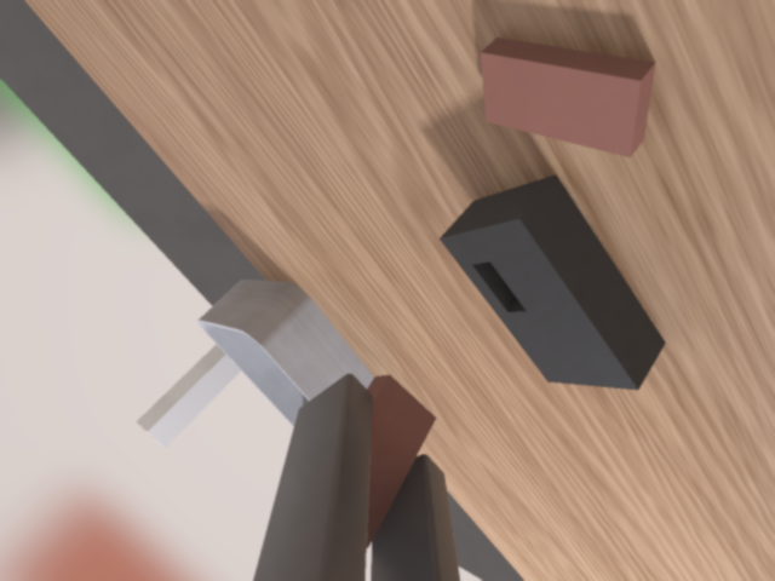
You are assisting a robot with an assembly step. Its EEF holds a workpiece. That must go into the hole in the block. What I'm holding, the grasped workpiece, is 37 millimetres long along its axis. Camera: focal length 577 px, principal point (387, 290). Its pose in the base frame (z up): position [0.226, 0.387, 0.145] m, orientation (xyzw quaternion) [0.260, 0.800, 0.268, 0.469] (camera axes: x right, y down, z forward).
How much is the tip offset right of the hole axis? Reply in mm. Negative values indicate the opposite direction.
-1.5
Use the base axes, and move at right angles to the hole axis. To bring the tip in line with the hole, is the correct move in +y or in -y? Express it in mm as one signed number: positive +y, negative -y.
1.7
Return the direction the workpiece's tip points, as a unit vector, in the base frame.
[0.13, -0.10, -0.99]
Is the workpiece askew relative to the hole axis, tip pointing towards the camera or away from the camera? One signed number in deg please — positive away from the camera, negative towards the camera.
5
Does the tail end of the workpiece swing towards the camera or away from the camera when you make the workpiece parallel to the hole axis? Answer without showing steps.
Away
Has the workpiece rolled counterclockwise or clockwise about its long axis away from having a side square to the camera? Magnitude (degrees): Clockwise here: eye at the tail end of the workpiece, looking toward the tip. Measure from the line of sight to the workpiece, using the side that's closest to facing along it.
29 degrees clockwise
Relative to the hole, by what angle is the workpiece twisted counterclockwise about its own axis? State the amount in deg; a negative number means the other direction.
2
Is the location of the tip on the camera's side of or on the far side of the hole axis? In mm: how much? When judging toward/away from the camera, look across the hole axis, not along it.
0.8 mm to the camera's side
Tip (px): (405, 397)
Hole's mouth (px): (499, 287)
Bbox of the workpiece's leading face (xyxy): [374, 374, 436, 418]
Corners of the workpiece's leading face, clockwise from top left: (374, 376), (389, 374), (436, 417), (420, 418)
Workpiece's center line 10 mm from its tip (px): (387, 428)
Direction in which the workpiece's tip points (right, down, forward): [0.48, -0.72, 0.51]
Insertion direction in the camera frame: [0.61, -0.67, 0.42]
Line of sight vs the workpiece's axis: 67 degrees
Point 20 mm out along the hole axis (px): (461, 335)
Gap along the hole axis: 45.0 mm
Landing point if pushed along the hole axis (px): (496, 283)
